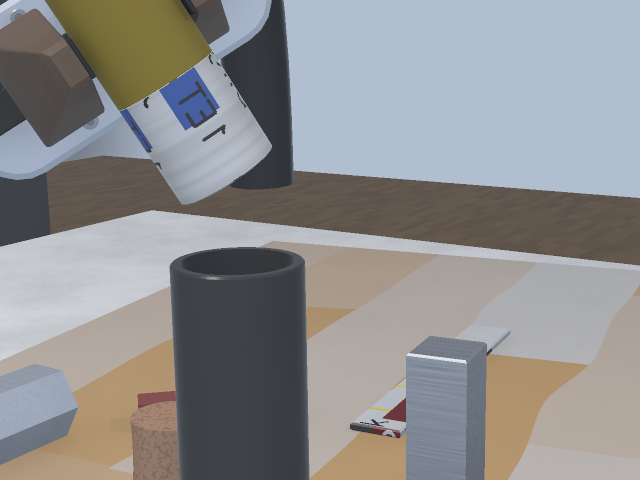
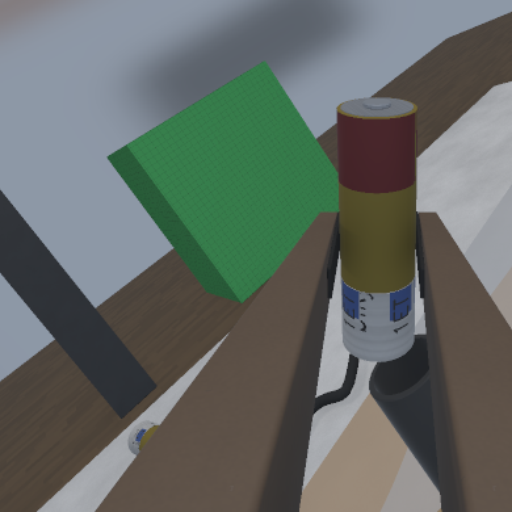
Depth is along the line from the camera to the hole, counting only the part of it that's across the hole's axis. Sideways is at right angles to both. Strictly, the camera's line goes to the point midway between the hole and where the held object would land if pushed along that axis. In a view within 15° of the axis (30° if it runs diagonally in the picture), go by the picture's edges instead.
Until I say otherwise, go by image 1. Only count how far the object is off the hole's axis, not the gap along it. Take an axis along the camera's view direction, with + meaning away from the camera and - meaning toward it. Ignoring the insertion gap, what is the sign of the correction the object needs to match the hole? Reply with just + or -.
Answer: -

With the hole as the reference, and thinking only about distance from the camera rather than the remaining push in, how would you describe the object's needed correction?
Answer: Closer to the camera

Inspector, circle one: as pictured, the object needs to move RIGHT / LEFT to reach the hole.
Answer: Right

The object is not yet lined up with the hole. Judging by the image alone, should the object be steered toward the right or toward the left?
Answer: Toward the right

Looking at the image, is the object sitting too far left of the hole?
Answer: Yes

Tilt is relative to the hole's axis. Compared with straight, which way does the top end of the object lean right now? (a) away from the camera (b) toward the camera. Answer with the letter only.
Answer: b

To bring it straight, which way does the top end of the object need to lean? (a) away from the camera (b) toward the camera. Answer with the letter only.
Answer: a

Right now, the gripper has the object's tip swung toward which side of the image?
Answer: Right

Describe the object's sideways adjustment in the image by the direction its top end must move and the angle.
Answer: Right, 31°
